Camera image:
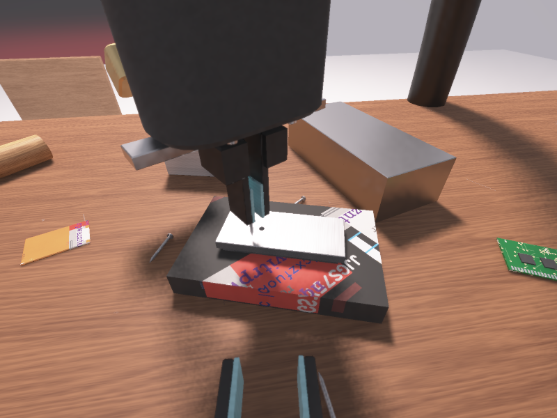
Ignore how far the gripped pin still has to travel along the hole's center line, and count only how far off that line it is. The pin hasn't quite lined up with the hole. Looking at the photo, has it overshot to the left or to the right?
It has overshot to the left.
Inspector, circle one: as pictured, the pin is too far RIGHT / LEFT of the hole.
Left
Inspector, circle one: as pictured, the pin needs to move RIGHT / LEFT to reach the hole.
Right
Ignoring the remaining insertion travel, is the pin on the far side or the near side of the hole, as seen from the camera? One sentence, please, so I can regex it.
It is on the near side.
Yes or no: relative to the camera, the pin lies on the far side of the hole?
No
